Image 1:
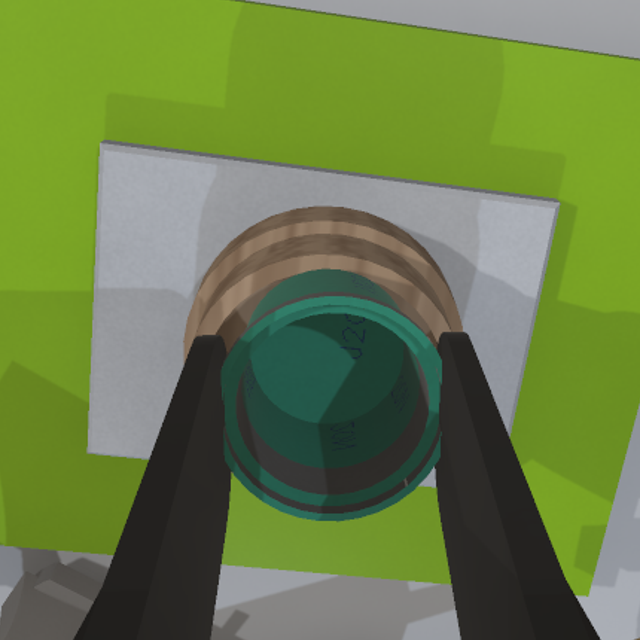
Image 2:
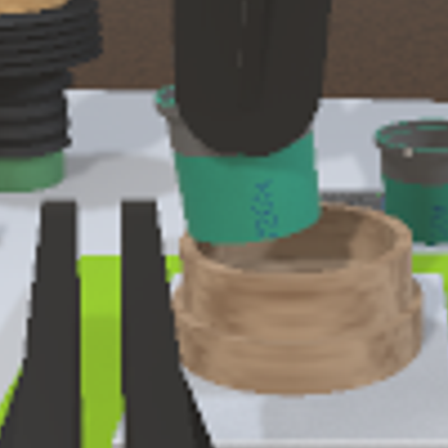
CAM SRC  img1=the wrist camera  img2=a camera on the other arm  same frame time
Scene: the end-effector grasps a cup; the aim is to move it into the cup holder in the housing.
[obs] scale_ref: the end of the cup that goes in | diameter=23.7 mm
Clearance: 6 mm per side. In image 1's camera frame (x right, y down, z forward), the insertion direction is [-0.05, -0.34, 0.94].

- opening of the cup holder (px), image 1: [325, 385]
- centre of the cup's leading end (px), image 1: [327, 349]
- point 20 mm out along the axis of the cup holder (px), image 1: [324, 453]
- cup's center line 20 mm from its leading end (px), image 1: [332, 399]
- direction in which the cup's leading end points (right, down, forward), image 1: [-0.09, -0.24, 0.97]
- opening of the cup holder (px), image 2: [295, 237]
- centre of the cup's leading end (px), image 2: [253, 221]
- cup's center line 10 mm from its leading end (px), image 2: [246, 166]
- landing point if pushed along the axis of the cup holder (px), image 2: [254, 239]
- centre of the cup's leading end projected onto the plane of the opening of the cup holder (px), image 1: [327, 340]
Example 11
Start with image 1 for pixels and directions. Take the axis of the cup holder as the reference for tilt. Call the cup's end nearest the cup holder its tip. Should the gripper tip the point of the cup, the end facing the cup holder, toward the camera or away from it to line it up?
Toward the camera
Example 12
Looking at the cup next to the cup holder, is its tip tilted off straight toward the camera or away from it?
Its tip is tilted off away from the camera.
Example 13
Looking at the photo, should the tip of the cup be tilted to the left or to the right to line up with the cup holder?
To the right.
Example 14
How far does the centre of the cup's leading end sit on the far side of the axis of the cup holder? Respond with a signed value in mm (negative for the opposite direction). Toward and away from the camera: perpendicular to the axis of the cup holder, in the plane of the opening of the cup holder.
-7.2
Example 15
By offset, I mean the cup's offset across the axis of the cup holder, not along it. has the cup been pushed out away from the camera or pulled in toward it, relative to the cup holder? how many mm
pulled in toward the camera, 7.2 mm
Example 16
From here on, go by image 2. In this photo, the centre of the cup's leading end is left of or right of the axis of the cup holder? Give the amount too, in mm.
left, 7.2 mm
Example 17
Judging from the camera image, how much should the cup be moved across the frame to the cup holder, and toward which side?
7.2 mm toward the right
